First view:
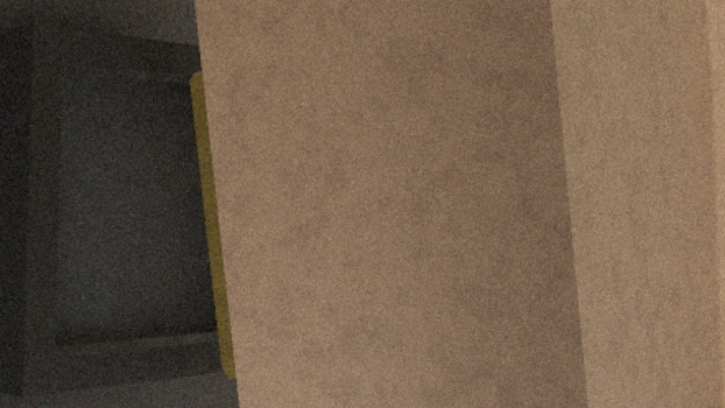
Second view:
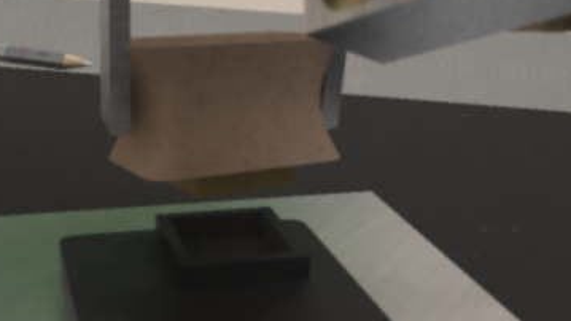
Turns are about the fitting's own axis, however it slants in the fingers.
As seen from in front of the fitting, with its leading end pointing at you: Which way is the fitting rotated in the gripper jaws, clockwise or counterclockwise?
Clockwise

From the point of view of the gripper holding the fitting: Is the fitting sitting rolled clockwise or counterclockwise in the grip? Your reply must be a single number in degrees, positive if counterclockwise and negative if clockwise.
+10
